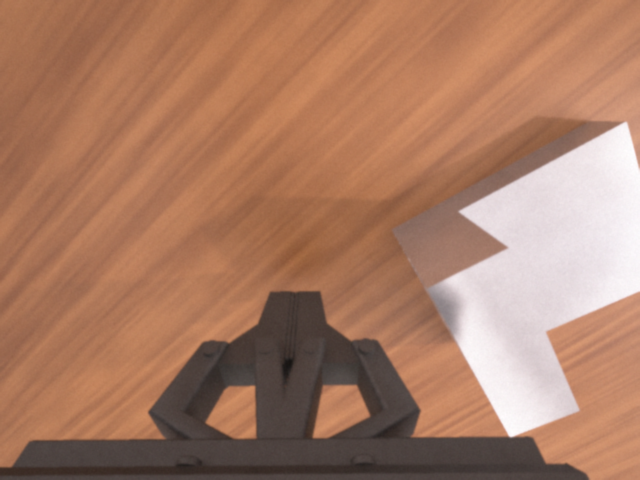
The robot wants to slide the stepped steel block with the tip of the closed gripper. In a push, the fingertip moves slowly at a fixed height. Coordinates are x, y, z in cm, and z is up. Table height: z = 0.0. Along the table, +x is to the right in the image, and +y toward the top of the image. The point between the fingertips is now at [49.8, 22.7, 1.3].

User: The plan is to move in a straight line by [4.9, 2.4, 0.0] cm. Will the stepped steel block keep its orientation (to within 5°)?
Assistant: No

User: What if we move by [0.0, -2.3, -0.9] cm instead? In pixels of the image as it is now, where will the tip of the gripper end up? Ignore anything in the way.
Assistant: [299, 339]

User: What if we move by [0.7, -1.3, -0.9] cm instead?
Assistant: [316, 318]

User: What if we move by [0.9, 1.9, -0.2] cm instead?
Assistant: [320, 249]

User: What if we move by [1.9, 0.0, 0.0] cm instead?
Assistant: [350, 302]

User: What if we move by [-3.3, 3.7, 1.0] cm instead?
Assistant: [169, 206]
